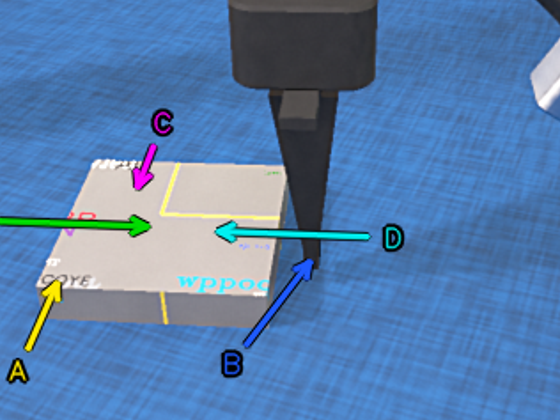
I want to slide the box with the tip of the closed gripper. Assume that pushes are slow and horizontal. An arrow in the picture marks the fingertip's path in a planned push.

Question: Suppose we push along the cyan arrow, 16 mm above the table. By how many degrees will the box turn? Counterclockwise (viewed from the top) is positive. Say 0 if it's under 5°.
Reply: 0
